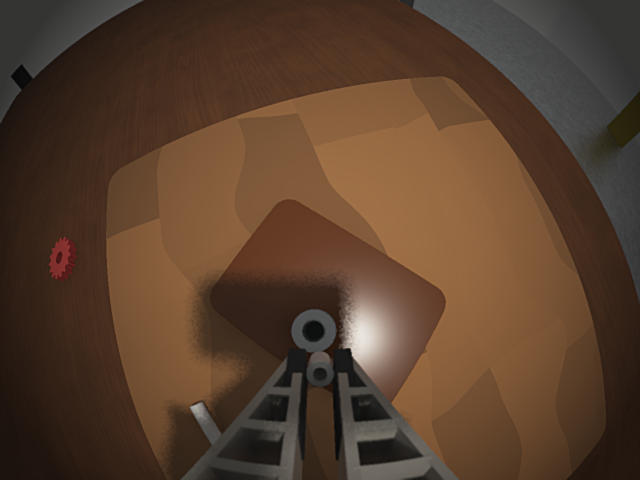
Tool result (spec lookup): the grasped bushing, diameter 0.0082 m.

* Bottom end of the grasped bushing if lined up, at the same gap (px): (313, 331)
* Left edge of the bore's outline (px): (302, 331)

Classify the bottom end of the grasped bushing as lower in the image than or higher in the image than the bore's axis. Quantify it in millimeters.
Lower, 12 mm

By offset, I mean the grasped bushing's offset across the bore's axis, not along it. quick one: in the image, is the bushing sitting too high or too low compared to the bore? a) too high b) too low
b

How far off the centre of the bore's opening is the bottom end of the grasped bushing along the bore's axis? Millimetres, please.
Unclear when looking along the axis: probably 0 to 6 mm. A side view would help.
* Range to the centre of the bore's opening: 10.7 cm
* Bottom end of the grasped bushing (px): (320, 361)
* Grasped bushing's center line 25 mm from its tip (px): (320, 371)
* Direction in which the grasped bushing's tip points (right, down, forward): [0.00, 0.33, 0.94]
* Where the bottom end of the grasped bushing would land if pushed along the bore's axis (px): (320, 360)
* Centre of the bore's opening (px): (313, 331)
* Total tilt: 0°
